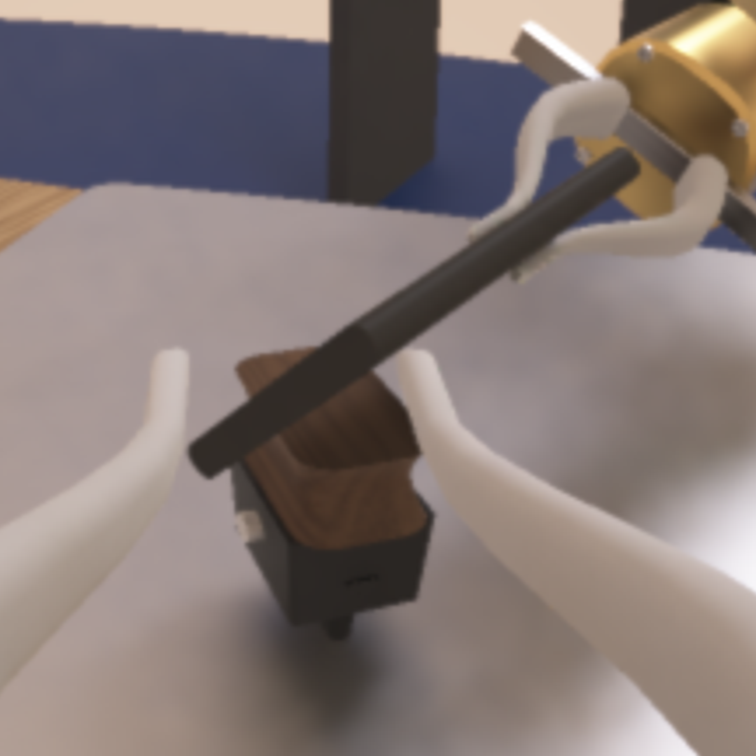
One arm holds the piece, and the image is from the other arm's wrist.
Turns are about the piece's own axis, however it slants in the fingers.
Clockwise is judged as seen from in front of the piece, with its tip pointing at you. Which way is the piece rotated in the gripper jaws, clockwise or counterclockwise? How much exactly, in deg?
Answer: 19 degrees clockwise
